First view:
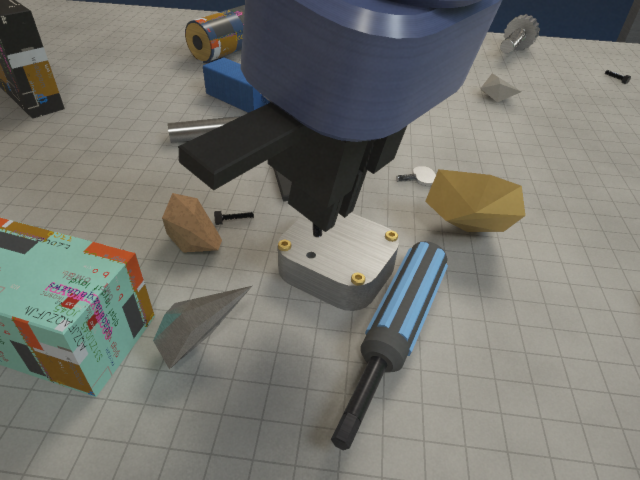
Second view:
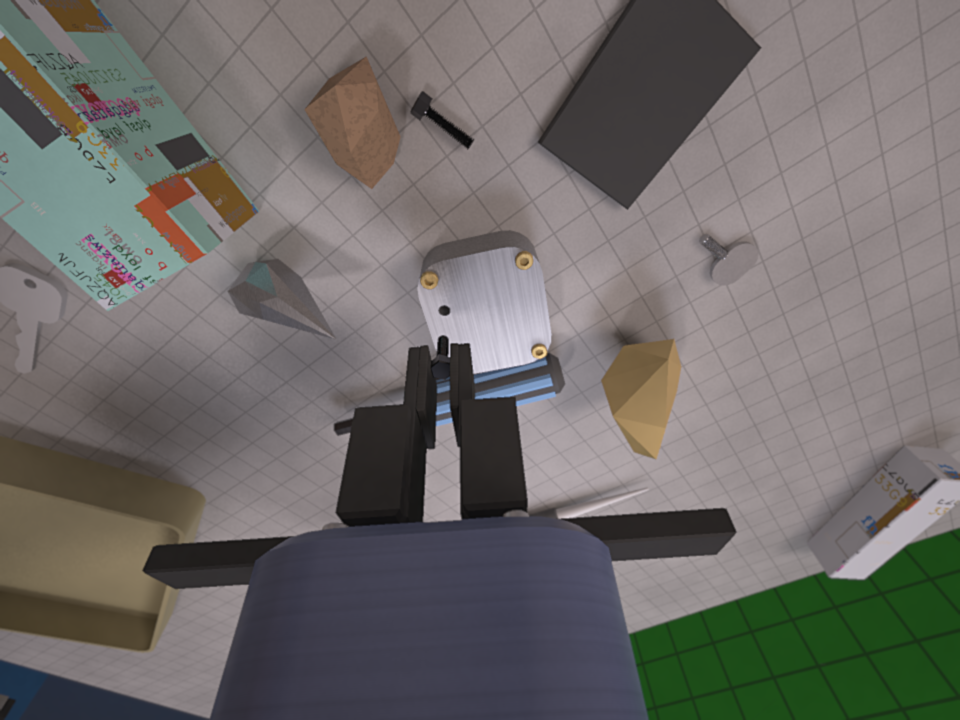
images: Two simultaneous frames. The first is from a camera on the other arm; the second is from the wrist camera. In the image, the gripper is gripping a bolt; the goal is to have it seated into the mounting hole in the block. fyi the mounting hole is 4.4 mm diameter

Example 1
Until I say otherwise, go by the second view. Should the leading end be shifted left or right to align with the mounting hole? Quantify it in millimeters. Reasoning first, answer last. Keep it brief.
Leading end at [443, 340], mounting hole at [444, 310]
Gap along the axis ≈ 13.9 mm
Pushed straight in, it lands at [444, 318]
Its miss has a component of 1.0 px right
Scale that way ≈ 2.81 px/mm
Offset = 1.0 / 2.81 = 0.4 mm
So: left, 0.4 mm
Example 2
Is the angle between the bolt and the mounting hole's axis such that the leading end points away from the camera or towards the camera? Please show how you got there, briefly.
Leading end at [443, 340]
10 mm back along its center line: [442, 354]
If it were straight, that would be at [441, 357]
The difference has a component of 2.8 px towards the camera
At about 2.6 px/mm, that's 2.8 / 2.6 = 1.1 mm
Its tail end leans asin(1.1 / 10) = 6° that way, so its leading end points away from the camera
So: away
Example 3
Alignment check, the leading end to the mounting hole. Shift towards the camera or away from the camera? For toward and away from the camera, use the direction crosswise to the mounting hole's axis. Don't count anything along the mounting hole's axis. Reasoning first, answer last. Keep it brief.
The second view: leading end at [443, 340], mounting hole at [444, 310]
The first view: leading end at [317, 234], mounting hole at [311, 255]
Let g be the gap along the axis, d the offset away from the second view's camera, and s the offset to the right in the second view
s ≈ 0.4 mm
In the second view it looks 9.7 mm out along the axis: 0.49 g + 0.87 d = 9.7
In the first view it looks 8.5 mm out along the axis: 0.72 g - 0.53 d + 0.45 s = 8.5
Solving: g = 14.0 mm, d = 3.3 mm
So: towards
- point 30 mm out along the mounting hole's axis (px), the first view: [312, 200]
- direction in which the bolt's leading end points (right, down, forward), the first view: [0.03, 0.80, 0.60]
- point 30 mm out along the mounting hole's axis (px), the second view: [440, 360]
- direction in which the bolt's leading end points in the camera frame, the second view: [-0.05, -0.49, 0.87]
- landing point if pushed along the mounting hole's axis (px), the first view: [316, 258]
